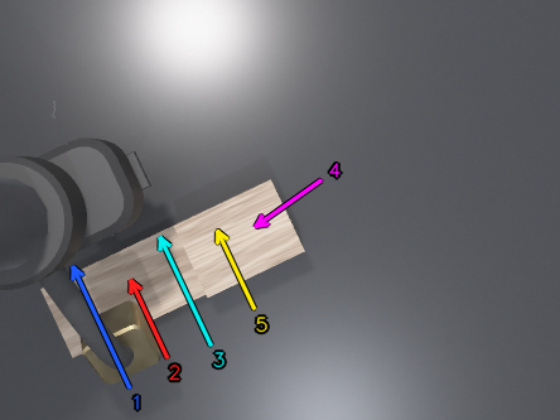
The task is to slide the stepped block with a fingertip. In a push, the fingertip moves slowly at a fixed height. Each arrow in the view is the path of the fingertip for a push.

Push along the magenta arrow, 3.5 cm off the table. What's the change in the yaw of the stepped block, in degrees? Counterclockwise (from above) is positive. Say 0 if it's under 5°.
0
